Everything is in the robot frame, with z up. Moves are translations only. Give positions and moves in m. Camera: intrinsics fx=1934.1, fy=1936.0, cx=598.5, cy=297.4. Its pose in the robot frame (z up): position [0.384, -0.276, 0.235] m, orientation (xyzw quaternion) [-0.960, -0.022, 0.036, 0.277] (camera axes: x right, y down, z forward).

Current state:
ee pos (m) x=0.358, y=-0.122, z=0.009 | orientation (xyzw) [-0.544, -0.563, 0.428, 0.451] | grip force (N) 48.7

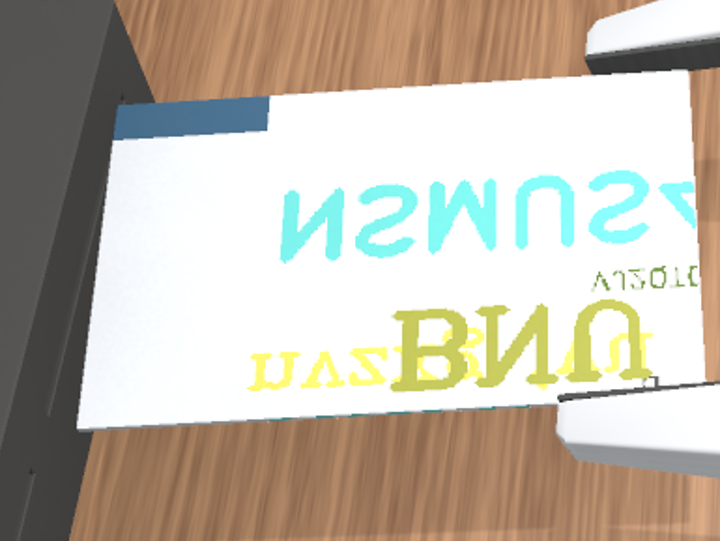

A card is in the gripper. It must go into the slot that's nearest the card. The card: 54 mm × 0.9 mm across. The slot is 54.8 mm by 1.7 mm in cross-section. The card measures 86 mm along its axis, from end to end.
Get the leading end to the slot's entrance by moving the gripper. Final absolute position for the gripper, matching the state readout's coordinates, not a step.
x=0.356, y=-0.119, z=0.008
